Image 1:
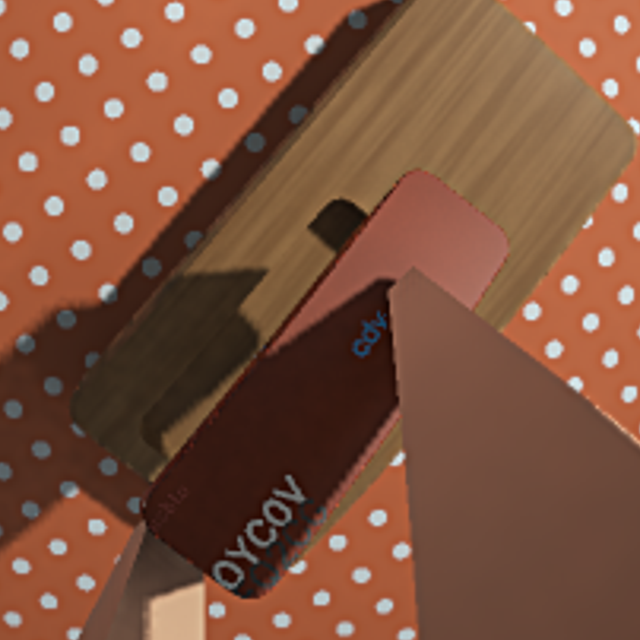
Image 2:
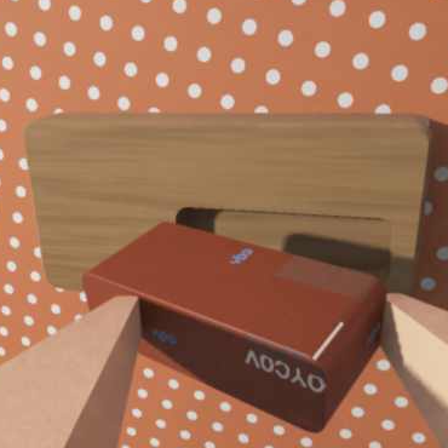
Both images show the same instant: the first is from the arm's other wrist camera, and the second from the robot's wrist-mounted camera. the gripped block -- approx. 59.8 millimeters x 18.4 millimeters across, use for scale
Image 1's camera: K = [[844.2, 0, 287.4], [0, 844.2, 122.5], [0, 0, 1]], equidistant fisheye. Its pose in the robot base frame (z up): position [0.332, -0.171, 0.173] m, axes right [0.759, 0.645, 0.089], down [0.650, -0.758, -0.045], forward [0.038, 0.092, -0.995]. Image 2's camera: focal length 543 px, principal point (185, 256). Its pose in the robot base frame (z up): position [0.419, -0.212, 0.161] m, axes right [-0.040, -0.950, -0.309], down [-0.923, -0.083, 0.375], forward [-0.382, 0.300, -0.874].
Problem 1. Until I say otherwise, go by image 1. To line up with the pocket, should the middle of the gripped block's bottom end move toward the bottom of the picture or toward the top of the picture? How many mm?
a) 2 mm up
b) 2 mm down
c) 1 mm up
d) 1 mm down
a

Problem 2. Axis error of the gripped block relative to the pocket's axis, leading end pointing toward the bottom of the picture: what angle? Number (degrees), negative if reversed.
21.9

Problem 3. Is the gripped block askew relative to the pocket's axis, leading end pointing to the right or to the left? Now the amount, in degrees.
left, 6.1°

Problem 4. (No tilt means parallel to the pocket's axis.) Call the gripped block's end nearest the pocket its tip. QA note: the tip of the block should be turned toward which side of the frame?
Right
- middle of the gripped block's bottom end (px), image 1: (299, 396)
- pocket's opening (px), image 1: (272, 346)
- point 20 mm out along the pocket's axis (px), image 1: (281, 372)
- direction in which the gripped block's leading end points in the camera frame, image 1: [-0.19, 0.41, 0.89]
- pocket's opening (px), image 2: (277, 244)
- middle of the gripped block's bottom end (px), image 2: (258, 278)
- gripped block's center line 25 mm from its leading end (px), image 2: (194, 338)
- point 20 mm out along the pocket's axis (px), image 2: (265, 273)
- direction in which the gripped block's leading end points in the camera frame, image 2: [0.61, -0.46, 0.64]
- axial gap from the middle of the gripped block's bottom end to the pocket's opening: 29 mm
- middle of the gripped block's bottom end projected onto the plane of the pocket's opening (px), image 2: (278, 236)
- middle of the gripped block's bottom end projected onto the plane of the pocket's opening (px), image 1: (283, 355)
